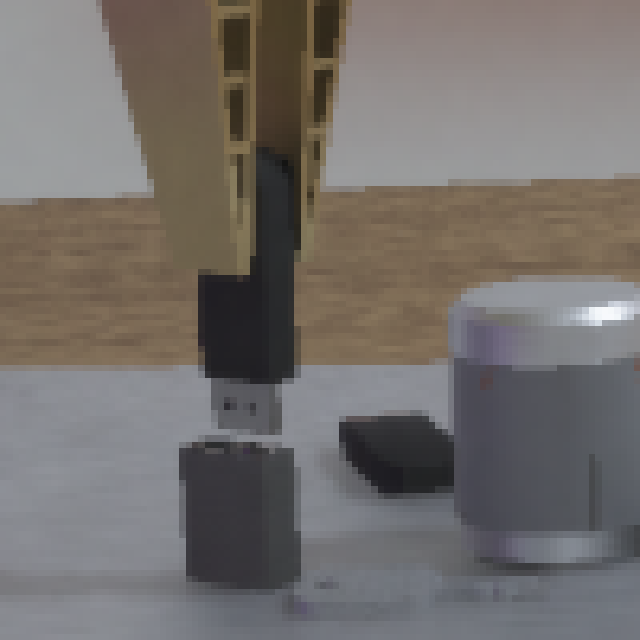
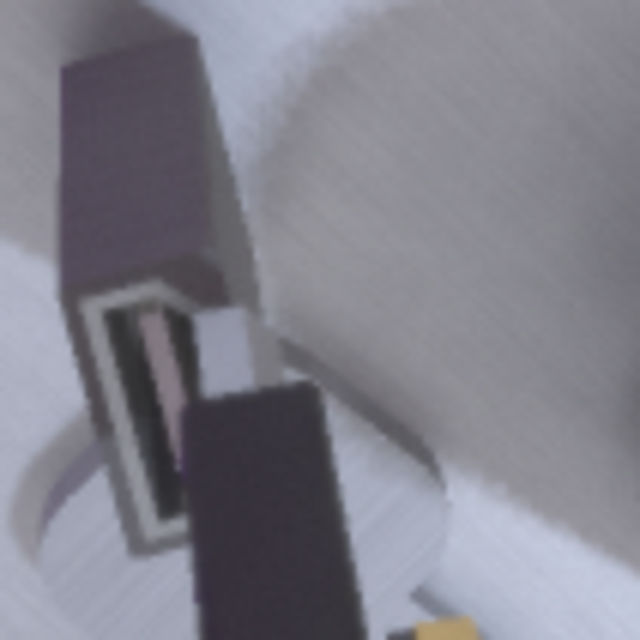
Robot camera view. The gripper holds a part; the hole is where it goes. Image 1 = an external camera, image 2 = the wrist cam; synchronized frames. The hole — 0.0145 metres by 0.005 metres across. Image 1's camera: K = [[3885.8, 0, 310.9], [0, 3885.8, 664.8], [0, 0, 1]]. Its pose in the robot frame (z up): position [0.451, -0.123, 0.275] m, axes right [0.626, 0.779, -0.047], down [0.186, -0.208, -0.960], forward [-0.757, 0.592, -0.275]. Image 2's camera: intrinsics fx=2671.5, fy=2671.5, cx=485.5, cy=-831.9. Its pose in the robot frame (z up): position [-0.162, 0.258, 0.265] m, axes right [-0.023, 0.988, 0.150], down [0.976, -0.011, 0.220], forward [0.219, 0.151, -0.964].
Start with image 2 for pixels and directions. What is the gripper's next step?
Twist the part 8.0 degrees counterclockwise, as seen from its tail end. Move the part 4.0 mm left and 0.6 mm to the far side. Then slide it straight in.

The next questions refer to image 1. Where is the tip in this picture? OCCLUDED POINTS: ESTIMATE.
(251, 429)

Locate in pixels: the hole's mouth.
(236, 448)

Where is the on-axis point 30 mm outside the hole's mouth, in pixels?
(227, 272)

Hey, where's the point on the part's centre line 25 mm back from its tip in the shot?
(245, 282)

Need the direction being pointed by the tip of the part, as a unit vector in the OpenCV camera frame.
[0.03, 0.97, 0.24]

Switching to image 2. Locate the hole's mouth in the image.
(172, 406)

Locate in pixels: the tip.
(243, 414)

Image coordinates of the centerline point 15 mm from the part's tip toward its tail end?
(272, 606)

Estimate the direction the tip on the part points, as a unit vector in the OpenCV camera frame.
[-0.18, -0.20, 0.96]

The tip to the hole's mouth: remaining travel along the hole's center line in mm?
2.3 mm

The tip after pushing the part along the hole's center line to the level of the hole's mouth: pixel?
(241, 386)

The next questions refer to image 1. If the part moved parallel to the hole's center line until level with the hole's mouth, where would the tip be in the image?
(251, 443)
